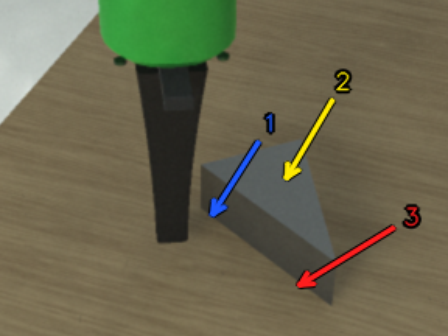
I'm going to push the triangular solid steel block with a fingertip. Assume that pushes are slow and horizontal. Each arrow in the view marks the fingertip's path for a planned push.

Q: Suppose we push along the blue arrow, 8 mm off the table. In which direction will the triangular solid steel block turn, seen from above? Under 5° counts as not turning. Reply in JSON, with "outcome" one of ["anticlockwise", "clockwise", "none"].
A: {"outcome": "anticlockwise"}
